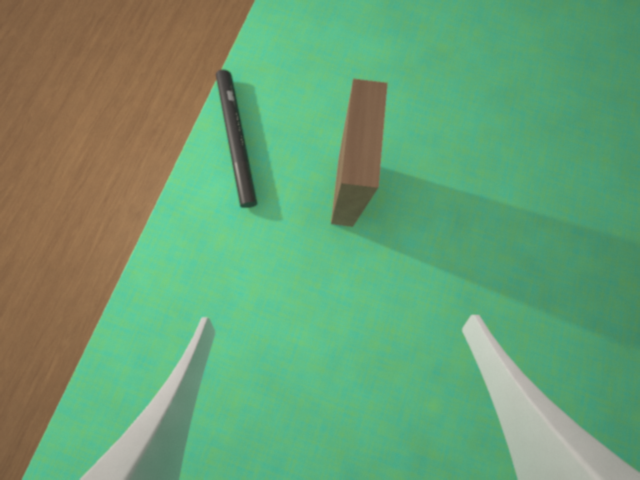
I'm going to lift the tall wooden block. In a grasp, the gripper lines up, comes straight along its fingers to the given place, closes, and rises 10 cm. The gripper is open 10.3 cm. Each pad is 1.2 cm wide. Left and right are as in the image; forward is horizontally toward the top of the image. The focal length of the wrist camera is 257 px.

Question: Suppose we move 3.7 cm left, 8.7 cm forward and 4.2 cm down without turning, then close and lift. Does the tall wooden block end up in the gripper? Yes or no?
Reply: No

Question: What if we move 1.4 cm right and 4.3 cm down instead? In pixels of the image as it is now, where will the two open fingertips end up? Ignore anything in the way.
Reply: (267, 312) and (447, 311)

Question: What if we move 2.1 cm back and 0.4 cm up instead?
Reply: (203, 385) and (479, 381)
